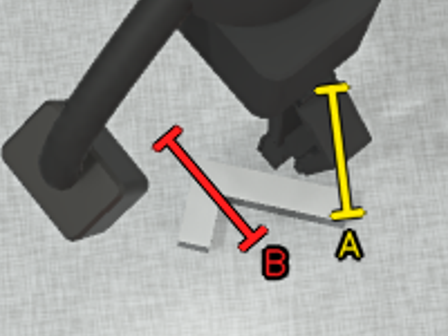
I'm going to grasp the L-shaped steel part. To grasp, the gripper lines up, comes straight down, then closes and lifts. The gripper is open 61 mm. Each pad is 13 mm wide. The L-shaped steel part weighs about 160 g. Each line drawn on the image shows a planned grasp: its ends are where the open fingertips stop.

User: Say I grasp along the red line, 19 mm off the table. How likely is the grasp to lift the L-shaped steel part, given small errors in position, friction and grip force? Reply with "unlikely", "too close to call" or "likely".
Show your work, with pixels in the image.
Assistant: Open fingertips: (167, 138) and (252, 238)
Way in: clear.
Between the pads: nothing. They close 5 mm short of it.
Answer: unlikely
